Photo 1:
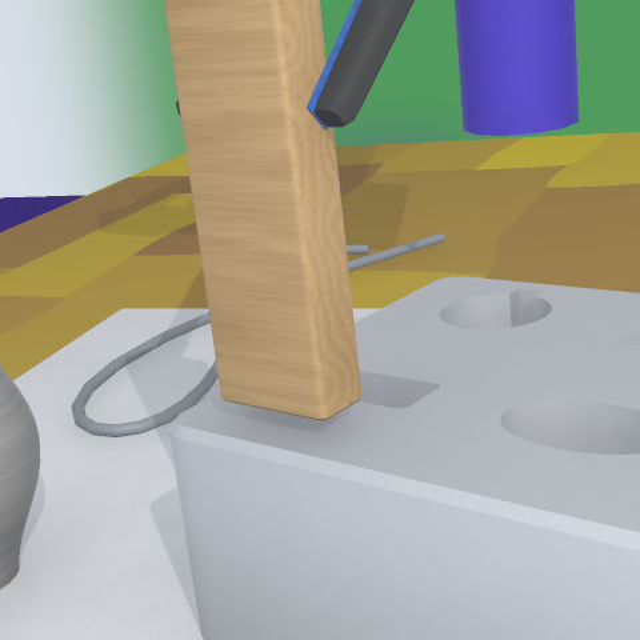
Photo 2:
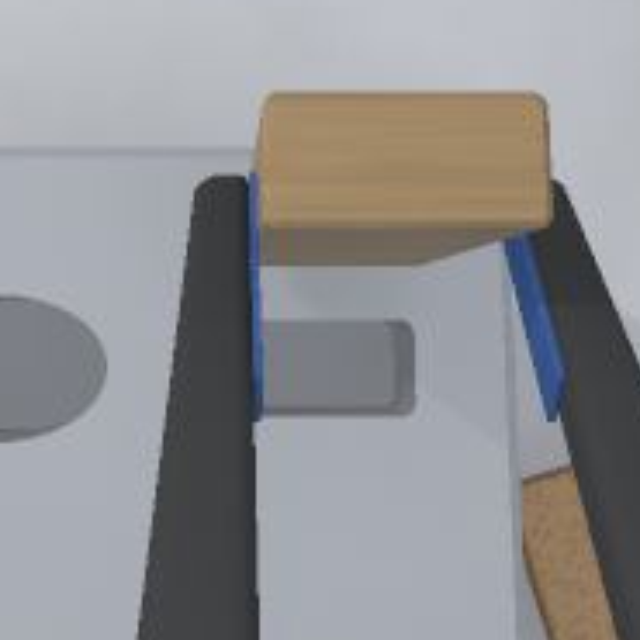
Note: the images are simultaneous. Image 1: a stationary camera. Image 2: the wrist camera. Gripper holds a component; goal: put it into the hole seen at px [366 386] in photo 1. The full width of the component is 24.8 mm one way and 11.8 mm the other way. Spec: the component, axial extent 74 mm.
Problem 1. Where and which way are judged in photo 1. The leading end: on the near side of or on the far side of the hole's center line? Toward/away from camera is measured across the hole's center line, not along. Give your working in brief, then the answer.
Leading end at (290, 400), hole at (366, 386)
Gap along the axis ≈ 4.4 mm
Pushed straight in, it lands at (293, 422)
Its miss has a component of 27.7 px to the near side
Scale that way ≈ 2.0 px/mm
Offset = 27.7 / 2.0 = 13.8 mm
So: near side

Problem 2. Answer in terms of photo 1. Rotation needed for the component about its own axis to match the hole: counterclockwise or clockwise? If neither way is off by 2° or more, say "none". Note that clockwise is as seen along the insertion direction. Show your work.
Across its leading end, its midline runs from (242, 390) to (342, 410)
Matched to the hole, that would run from (242, 390) to (342, 410)
So it's rolled about 0°
So: none

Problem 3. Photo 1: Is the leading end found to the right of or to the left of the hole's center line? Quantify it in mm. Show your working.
Leading end at (290, 400), hole at (366, 386)
Gap along the axis ≈ 4.4 mm
Pushed straight in, it lands at (293, 422)
Its miss has a component of 76.6 px left
Scale that way ≈ 5.36 px/mm
Offset = 76.6 / 5.36 = 14.3 mm
So: left, 14.3 mm
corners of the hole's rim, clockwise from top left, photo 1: (292, 388), (333, 366), (443, 384), (403, 409)
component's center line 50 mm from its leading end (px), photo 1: (255, 125)
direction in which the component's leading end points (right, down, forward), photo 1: [0.13, 0.95, 0.30]
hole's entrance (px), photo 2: (321, 368)
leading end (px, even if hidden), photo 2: (336, 223)
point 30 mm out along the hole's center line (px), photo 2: (339, 376)
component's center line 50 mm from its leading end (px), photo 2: (376, 187)
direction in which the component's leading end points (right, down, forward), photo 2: [0.00, 0.20, 0.98]
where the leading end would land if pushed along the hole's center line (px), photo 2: (334, 226)
